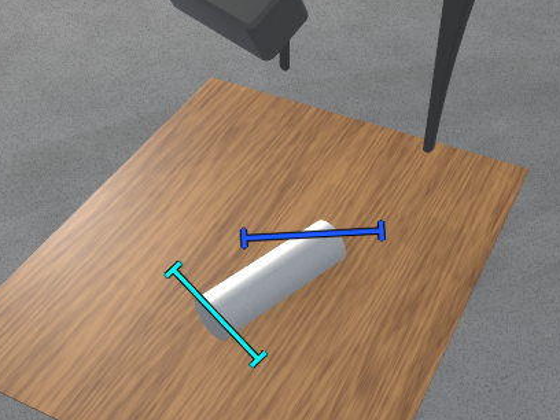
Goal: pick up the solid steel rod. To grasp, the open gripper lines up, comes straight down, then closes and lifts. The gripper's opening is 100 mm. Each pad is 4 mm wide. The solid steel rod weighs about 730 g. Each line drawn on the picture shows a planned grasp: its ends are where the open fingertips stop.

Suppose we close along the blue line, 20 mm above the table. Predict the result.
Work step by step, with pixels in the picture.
Open fingertips: [243, 238] and [381, 230]
Way in: clear.
The fingers overlap it by 13 mm from their tips.
They meet a corner or a slope.
That's too steep for friction to hold.
Answer: It slips out as the fingers close.
